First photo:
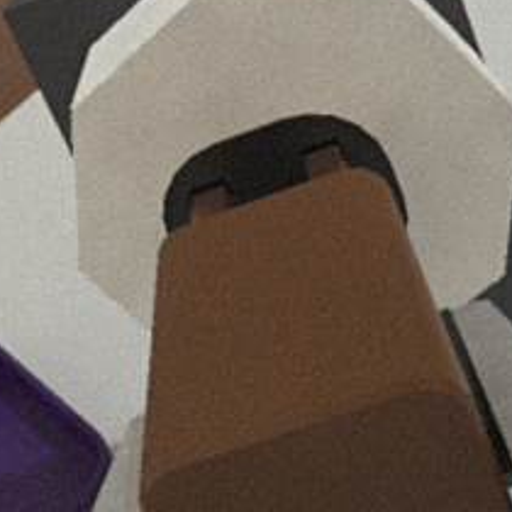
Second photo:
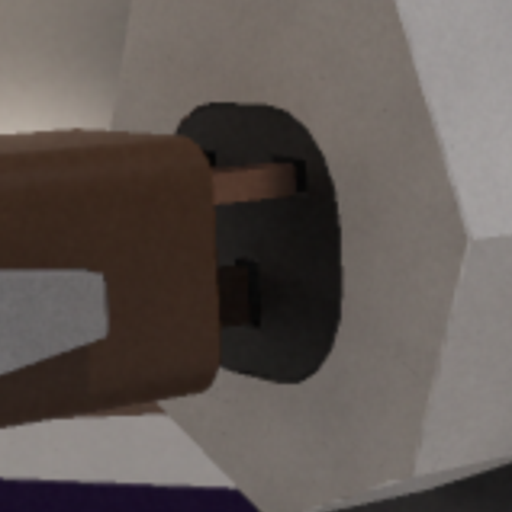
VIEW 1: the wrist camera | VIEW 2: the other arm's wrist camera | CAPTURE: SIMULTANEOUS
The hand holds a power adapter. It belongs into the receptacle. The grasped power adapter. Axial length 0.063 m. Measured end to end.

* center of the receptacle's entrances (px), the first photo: (285, 218)
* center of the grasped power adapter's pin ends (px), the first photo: (285, 220)
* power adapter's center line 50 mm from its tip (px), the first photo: (323, 445)
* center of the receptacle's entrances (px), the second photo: (245, 240)
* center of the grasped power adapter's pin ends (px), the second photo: (240, 241)
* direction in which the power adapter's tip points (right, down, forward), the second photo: [0.85, -0.06, 0.52]
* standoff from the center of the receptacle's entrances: 1 mm
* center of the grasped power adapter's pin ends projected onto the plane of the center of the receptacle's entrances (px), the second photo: (245, 240)
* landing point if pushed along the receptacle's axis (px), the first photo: (285, 218)
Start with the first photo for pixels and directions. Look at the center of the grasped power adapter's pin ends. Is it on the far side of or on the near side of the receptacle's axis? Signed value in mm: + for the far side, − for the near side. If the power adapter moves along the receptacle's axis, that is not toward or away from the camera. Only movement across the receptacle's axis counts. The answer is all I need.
0
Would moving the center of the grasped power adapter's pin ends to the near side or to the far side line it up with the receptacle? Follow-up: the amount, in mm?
0 mm
